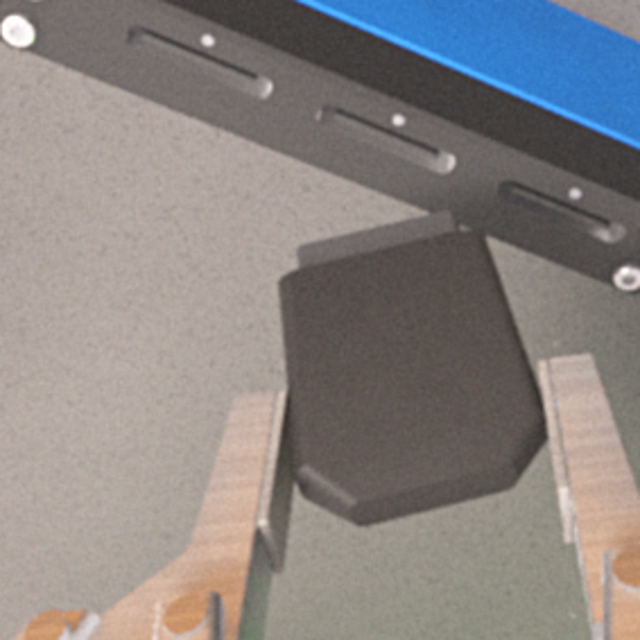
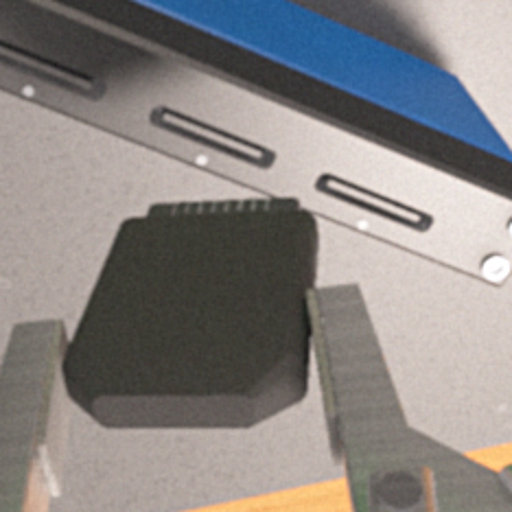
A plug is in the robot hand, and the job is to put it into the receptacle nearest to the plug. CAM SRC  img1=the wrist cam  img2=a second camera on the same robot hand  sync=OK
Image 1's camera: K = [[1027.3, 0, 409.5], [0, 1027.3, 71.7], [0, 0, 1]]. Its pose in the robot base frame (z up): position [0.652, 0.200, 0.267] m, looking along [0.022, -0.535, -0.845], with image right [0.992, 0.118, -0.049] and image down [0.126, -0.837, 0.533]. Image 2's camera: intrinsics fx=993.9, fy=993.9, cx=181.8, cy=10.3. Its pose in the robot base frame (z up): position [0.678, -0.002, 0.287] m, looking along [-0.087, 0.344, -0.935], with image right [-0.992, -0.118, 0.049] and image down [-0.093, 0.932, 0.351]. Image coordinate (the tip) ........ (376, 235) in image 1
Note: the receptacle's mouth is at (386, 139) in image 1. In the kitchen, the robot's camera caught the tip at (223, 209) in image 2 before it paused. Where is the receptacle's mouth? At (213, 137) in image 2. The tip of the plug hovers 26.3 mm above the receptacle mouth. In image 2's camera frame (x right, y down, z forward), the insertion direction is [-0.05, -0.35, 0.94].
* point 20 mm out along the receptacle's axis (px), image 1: (378, 209)
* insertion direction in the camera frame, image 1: [0.05, -0.53, 0.84]
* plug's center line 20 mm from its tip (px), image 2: (206, 278)
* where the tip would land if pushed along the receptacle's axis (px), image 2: (212, 137)
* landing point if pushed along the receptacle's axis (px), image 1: (387, 140)
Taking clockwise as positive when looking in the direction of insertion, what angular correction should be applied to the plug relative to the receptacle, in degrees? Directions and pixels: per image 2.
34°
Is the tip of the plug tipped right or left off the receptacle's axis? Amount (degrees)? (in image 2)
right, 12°
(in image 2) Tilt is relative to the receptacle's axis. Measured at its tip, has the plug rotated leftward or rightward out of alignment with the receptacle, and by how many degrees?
Rightward, 12°
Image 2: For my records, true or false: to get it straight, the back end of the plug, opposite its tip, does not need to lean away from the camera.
False
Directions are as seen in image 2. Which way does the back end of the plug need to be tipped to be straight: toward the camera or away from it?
The back end needs to be tipped away from the camera.
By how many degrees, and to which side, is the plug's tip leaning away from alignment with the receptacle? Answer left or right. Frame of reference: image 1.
13 degrees, left
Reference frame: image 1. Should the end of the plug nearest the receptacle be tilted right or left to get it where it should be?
right
